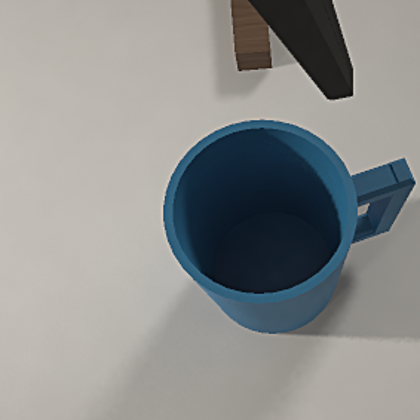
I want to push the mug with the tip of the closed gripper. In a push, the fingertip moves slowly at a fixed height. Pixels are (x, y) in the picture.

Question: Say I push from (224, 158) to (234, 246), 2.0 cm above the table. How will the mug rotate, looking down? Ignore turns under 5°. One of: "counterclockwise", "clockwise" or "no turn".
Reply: counterclockwise
